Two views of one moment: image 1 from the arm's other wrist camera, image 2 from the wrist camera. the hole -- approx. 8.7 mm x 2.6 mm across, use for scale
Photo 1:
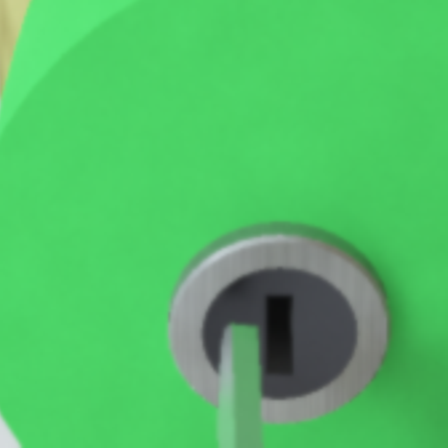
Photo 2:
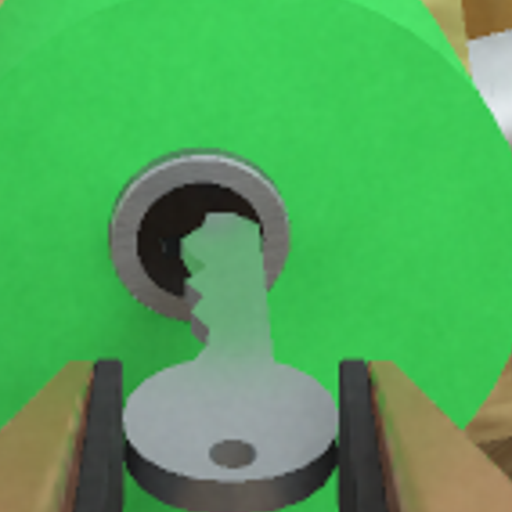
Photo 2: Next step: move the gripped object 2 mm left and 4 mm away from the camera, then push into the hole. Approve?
Not yet. Tilt the gripped object's tail end 3° right, pivoting on its tip. Turn it 10° counterclockwise, as seen from its tail end. Then make that move, and slide it straight in.
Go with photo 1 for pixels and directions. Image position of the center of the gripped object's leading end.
(235, 341)
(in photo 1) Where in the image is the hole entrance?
(279, 334)
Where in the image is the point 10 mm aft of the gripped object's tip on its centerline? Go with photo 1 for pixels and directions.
(238, 422)
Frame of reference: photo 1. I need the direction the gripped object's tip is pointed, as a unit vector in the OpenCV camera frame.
[-0.02, -0.36, 0.93]
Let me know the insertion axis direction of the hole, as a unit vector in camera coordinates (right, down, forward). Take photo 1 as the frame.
[0.00, -0.32, 0.95]
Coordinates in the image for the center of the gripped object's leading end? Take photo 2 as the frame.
(219, 222)
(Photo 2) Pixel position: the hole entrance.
(200, 241)
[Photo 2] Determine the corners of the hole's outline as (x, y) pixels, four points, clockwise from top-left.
(160, 238), (236, 223), (240, 244), (164, 258)
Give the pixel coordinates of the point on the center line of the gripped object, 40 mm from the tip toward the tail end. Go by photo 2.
(231, 436)
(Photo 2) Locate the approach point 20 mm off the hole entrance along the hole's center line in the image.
(211, 330)
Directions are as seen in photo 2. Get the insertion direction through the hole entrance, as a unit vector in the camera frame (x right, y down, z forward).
[-0.08, -0.25, 0.97]
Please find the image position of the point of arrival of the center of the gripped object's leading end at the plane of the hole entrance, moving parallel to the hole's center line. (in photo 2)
(216, 204)
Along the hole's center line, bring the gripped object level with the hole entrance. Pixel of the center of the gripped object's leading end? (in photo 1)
(235, 311)
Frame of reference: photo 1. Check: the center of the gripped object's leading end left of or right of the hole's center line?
left
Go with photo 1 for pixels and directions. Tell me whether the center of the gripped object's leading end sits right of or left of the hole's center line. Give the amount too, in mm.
left, 4 mm
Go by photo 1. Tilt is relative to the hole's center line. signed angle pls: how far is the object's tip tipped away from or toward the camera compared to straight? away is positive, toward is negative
-3°
